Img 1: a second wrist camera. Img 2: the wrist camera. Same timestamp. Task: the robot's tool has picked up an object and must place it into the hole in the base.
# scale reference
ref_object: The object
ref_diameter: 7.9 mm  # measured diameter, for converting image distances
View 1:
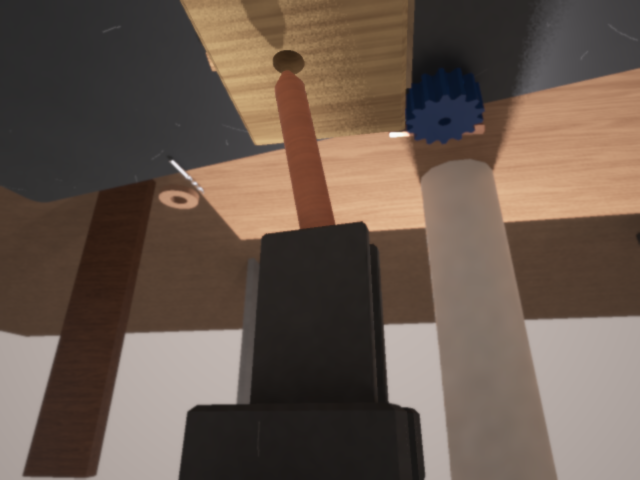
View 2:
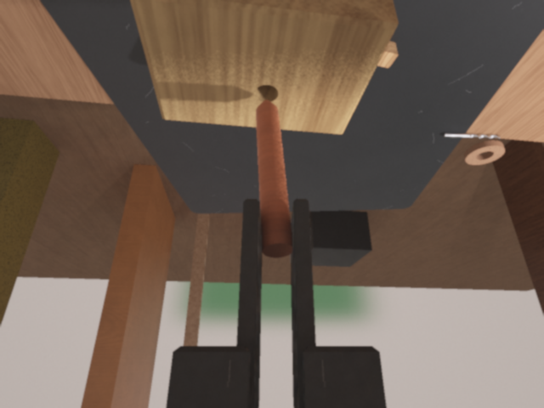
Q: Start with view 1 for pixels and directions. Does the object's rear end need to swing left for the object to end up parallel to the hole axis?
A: Yes

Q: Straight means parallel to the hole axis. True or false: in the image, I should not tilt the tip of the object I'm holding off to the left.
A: True

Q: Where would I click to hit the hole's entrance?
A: [288, 62]

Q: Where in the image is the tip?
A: [286, 74]

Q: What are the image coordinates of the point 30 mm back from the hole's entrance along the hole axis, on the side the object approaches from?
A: [283, 155]

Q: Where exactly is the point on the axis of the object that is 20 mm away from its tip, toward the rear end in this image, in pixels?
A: [299, 135]

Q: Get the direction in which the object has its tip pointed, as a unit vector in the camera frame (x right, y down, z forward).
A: [-0.19, -0.89, 0.41]

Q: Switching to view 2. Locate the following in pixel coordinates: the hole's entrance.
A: [266, 93]

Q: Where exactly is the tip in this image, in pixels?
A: [266, 103]

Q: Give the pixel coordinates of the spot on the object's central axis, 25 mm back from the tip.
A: [270, 154]

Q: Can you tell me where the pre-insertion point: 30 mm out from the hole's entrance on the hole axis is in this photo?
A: [265, 164]

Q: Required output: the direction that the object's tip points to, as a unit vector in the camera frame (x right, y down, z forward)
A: [-0.07, -0.81, 0.58]

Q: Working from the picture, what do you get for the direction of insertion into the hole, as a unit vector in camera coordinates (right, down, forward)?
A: [0.00, -0.90, 0.43]

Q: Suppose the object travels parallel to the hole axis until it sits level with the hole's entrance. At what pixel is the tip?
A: [266, 94]

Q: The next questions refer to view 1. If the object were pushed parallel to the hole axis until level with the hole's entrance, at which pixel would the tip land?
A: [287, 63]
